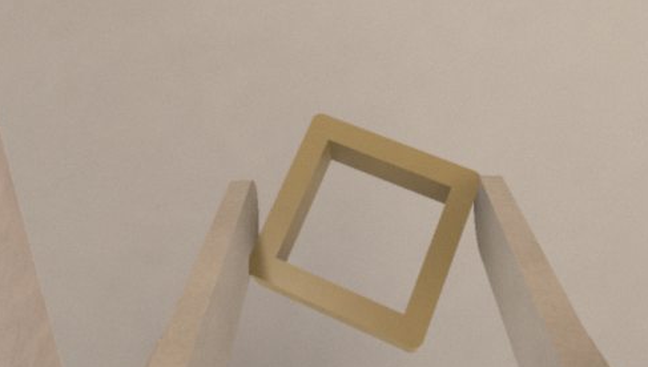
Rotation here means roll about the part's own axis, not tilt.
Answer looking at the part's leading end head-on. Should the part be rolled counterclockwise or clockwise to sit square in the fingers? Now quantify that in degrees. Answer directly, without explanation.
24 degrees clockwise
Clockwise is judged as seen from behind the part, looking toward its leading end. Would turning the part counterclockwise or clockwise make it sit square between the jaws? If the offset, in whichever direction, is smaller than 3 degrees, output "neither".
counterclockwise
